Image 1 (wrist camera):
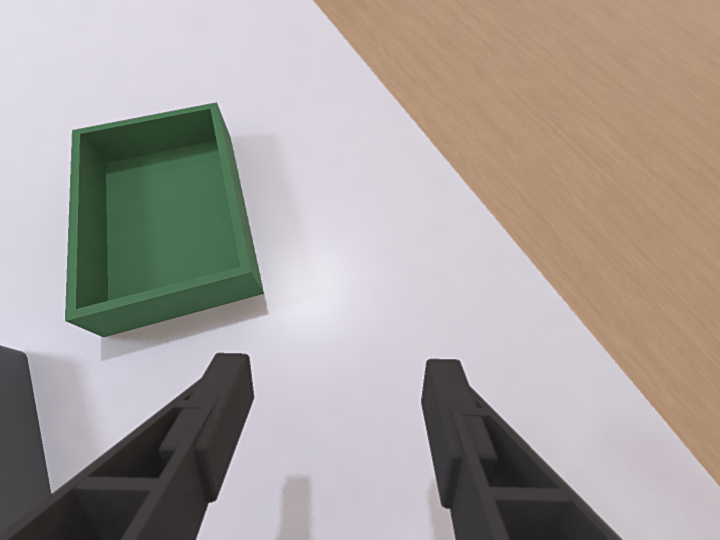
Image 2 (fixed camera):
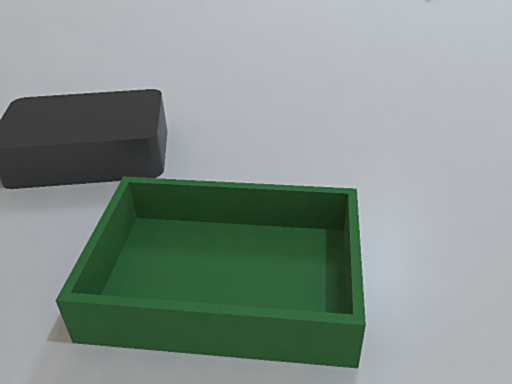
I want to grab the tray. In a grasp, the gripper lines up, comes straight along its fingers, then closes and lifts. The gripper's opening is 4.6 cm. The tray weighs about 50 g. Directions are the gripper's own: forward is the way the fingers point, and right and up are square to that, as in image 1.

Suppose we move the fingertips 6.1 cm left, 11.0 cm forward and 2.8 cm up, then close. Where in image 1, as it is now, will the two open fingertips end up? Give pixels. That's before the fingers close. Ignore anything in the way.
(188, 185) and (278, 188)

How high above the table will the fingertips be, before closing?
1.5 cm

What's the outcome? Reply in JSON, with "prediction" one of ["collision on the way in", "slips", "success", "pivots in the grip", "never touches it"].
{"prediction": "success"}

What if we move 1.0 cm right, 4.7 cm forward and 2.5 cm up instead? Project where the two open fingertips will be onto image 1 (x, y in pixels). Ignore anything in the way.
(310, 233) and (438, 237)

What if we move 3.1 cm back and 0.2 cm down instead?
(210, 493) and (445, 499)

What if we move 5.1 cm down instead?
(267, 499) and (407, 503)

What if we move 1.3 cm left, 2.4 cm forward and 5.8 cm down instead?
(250, 449) and (366, 452)

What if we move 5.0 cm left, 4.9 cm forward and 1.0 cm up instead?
(153, 265) and (274, 269)

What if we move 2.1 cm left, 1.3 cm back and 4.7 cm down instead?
(183, 532) and (342, 536)
